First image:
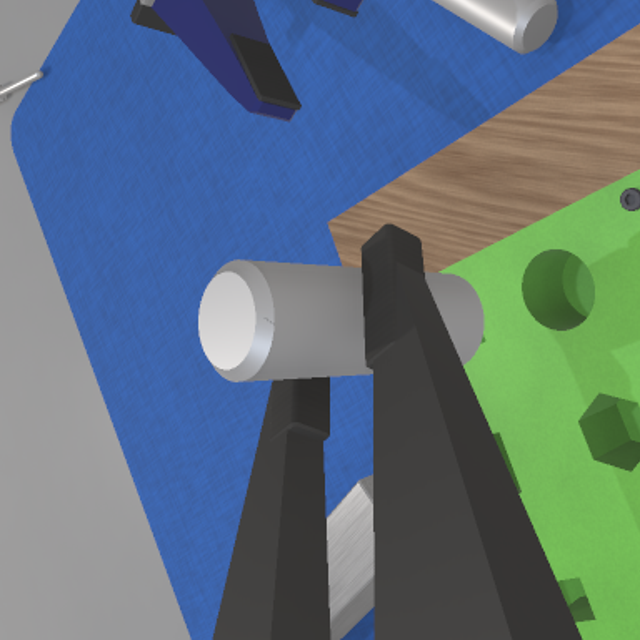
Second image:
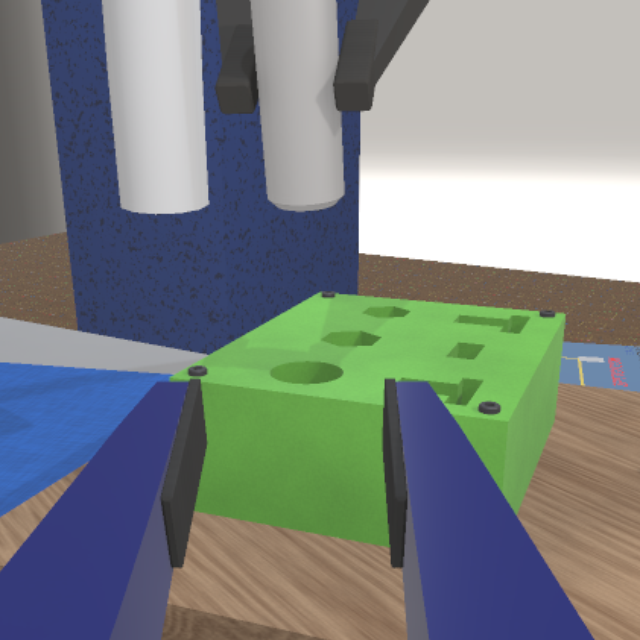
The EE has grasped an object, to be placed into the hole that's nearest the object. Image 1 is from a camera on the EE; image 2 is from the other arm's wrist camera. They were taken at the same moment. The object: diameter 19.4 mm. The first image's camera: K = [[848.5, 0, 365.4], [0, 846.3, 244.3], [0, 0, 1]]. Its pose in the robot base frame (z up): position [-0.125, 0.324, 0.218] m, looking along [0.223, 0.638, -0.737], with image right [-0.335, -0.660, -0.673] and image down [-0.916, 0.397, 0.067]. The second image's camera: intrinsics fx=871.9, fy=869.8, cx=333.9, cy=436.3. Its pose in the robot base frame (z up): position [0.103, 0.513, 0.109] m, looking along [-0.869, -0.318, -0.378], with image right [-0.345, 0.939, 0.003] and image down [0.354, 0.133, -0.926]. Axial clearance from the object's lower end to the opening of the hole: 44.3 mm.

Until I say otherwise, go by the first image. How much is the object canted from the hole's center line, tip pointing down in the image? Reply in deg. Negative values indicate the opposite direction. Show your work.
Tip at [452, 321]
50 mm back along its center line: [253, 320]
If it were straight, that would be at [264, 363]
The difference has a component of 44.2 px up in the image
At about 6.24 px/mm, that's 44.2 / 6.24 = 7.1 mm
Its rear end leans asin(7.1 / 50) = 8° that way, so its tip points down in the image
=> 8
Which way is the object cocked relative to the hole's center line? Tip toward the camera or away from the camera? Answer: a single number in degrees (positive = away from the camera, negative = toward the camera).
-1
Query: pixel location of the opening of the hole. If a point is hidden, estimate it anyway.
[557, 289]
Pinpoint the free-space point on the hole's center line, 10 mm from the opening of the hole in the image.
[535, 294]
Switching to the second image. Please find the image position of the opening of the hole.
[306, 372]
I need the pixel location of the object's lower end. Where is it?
[306, 202]
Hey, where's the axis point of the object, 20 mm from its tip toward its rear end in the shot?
[301, 120]
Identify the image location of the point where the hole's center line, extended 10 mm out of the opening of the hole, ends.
[306, 336]
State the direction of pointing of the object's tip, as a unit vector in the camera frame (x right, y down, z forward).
[0.05, 0.87, 0.50]
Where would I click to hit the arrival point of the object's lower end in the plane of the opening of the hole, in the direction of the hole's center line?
[307, 369]
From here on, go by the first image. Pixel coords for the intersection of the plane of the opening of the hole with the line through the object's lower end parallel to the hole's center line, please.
[561, 296]
